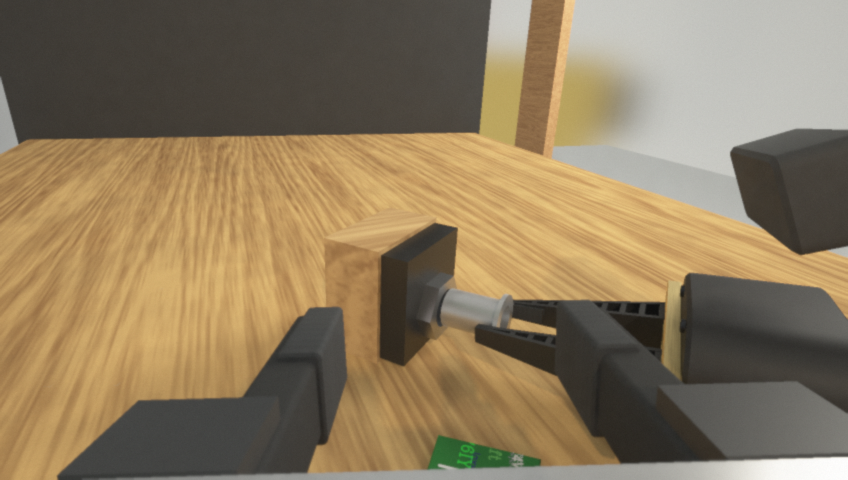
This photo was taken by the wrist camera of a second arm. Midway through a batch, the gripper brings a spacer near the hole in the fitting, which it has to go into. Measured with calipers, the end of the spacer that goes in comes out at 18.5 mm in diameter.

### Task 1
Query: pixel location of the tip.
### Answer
(448, 306)

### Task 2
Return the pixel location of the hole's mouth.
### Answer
(445, 307)

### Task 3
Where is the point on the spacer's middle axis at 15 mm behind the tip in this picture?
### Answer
(478, 314)

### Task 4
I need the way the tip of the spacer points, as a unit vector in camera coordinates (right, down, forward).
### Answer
[-0.89, -0.17, 0.43]

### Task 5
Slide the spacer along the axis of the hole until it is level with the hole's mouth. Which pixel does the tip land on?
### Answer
(445, 305)

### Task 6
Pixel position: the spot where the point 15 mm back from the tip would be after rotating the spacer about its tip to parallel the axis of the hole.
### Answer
(477, 315)

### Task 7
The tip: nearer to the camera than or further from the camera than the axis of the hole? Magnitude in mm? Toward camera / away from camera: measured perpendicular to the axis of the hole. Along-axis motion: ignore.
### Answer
Nearer, 0.3 mm

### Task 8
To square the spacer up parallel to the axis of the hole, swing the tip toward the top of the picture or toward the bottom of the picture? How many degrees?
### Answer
Up, 2°

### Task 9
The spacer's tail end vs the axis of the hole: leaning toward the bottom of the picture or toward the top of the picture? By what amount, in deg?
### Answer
Up, 2°

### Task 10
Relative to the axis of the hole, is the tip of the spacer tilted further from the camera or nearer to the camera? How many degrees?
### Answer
Further, 1°

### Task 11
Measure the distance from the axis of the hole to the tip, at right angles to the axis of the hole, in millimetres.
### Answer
1.0 mm
